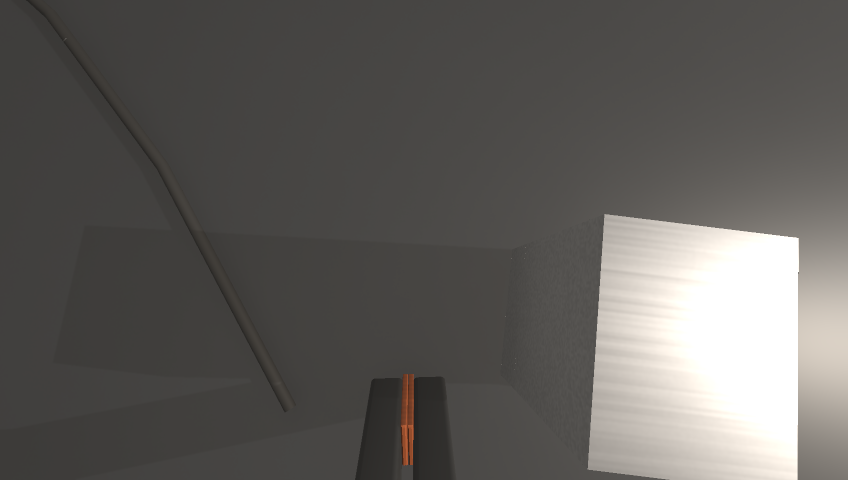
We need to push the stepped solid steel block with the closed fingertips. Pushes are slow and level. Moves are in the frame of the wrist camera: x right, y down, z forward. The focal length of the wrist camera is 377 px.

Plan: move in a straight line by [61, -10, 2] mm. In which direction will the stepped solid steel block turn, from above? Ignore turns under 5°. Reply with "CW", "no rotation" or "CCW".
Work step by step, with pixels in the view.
The push goes from [408, 391] to [613, 355].
In the view, it goes mostly right.
The center of mass is at [628, 329]. Projected to the push's height, it's at [592, 321].
The push's line passes below the center of mass.
Pushing right, below the center of mass, turns it counterclockwise.
Answer: CCW
